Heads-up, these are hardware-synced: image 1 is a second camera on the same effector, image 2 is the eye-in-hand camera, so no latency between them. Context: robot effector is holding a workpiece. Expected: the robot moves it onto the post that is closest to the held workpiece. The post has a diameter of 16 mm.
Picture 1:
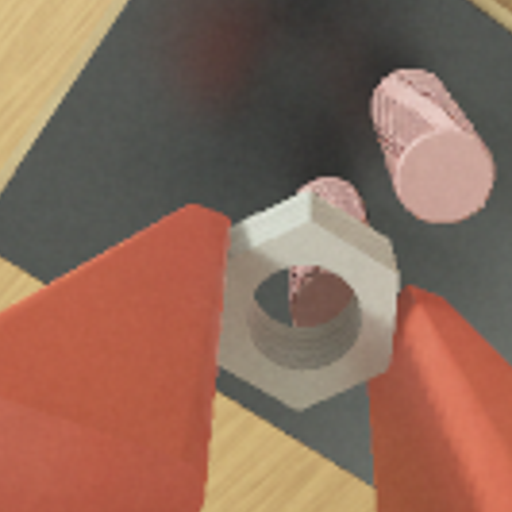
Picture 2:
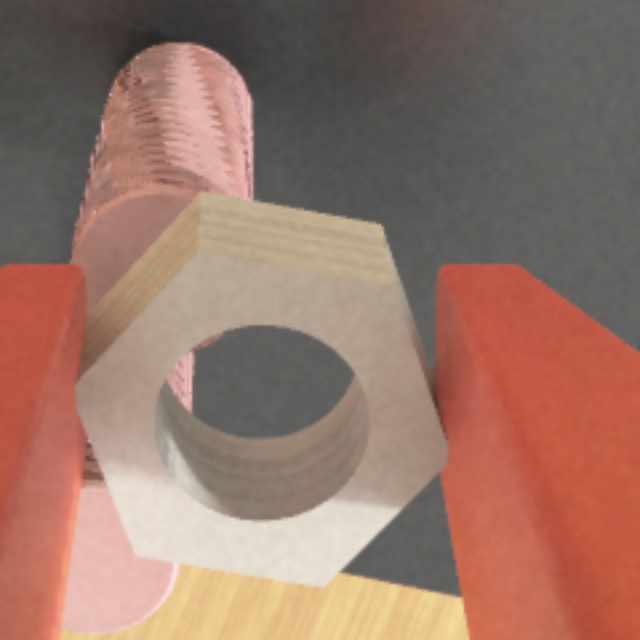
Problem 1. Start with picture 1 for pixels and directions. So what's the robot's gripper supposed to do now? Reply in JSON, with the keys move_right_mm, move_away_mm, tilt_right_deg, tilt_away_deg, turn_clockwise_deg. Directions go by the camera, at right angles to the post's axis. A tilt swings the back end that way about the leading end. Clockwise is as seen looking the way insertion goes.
{"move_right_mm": 5.3, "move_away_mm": 8.1, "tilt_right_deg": 0, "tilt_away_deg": 0, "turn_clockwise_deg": 0}
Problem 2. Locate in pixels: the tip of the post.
(339, 312)
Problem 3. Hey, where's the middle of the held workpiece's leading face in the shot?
(303, 279)
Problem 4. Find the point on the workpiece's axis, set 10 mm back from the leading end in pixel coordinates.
(304, 307)
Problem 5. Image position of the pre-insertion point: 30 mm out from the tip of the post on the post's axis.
(350, 412)
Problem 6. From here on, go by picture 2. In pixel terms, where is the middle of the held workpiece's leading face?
(260, 349)
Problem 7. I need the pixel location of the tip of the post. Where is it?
(161, 274)
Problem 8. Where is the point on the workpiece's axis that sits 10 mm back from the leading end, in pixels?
(261, 403)
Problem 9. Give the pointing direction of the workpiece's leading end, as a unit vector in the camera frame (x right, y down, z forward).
[-0.01, -0.28, 0.96]
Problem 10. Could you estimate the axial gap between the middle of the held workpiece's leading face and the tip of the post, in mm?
4.3 mm
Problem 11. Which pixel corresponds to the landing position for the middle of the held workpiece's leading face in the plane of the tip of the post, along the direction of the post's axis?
(259, 328)
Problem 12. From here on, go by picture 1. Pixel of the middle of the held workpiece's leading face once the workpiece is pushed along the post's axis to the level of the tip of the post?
(302, 268)
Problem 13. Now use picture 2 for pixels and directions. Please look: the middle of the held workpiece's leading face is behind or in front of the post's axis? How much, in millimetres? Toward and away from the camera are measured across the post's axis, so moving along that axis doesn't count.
behind, 4.5 mm
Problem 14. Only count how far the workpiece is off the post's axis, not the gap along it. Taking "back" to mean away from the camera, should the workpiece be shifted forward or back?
forward
